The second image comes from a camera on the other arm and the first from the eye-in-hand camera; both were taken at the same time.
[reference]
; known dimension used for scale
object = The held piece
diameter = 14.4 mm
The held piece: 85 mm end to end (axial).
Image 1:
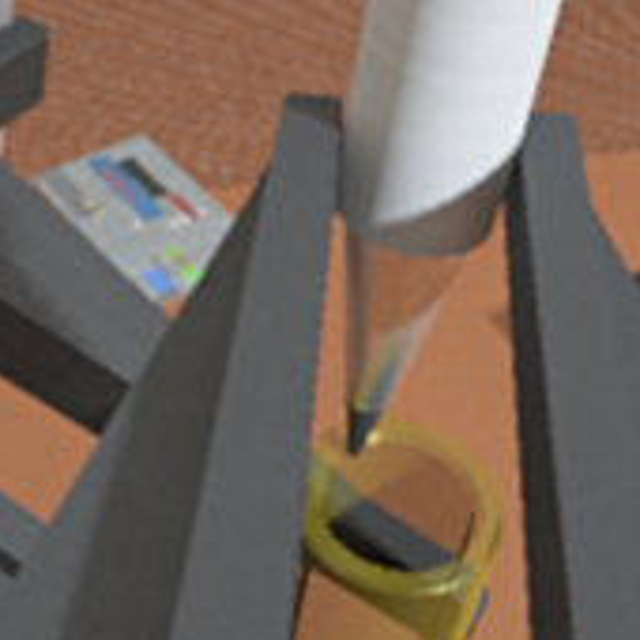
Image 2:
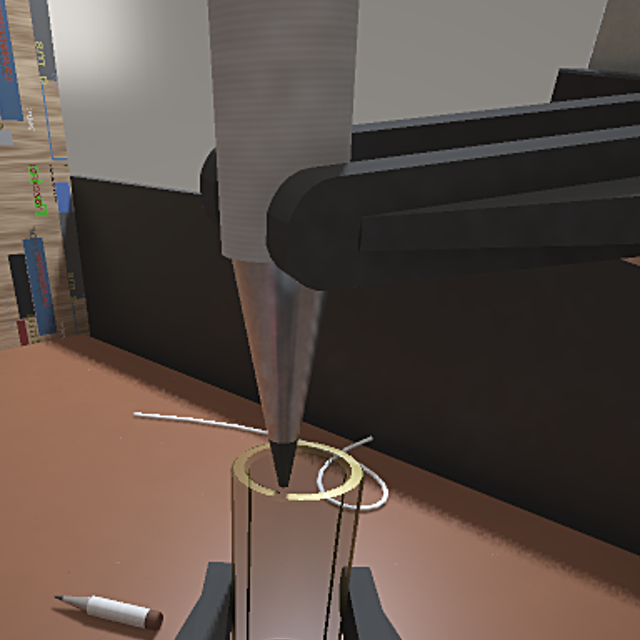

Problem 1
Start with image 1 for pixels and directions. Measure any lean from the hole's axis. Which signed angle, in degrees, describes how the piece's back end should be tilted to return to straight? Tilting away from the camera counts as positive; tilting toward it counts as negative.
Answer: -3°

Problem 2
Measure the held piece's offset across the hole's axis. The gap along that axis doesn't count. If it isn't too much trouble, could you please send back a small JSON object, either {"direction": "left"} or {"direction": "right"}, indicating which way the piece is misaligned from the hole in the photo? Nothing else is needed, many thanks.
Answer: {"direction": "left"}

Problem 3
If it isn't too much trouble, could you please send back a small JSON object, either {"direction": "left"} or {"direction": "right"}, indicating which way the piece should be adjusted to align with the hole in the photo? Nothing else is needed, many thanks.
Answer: {"direction": "right"}

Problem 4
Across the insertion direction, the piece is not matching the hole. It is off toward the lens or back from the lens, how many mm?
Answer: Back from the lens, 4 mm.

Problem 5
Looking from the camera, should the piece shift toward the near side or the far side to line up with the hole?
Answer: Near side
